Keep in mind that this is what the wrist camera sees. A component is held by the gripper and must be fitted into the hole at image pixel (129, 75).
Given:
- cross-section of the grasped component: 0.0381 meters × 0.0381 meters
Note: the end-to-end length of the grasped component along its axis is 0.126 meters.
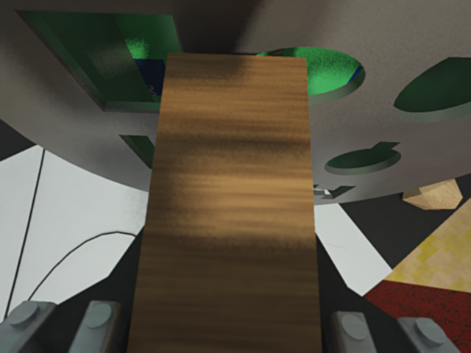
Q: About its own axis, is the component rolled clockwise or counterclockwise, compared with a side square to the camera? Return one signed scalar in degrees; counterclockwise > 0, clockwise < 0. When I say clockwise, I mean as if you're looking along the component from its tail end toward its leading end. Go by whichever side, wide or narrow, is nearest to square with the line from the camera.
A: 0
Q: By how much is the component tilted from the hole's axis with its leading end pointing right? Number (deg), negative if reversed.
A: -2
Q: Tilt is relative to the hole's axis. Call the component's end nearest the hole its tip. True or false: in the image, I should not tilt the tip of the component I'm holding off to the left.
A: True
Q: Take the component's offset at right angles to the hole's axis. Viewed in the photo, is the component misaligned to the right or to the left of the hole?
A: Right
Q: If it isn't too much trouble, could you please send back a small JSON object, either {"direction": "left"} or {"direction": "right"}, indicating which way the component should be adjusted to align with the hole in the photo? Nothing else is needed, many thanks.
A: {"direction": "left"}
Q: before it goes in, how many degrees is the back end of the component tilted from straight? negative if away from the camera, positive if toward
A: -6°
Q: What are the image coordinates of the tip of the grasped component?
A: [235, 94]
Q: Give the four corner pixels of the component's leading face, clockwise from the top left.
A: [173, 52], [300, 57], [274, 120], [194, 117]
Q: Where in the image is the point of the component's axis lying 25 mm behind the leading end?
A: [232, 159]
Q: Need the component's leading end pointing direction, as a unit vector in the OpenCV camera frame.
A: [0.04, -0.97, 0.25]
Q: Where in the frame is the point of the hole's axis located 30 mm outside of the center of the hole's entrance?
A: [108, 153]
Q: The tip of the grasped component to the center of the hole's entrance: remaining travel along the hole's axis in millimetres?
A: 2.1 mm
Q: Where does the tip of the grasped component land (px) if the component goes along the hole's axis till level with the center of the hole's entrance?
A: [235, 89]
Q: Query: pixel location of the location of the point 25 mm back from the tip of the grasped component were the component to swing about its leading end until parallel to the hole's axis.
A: [232, 156]
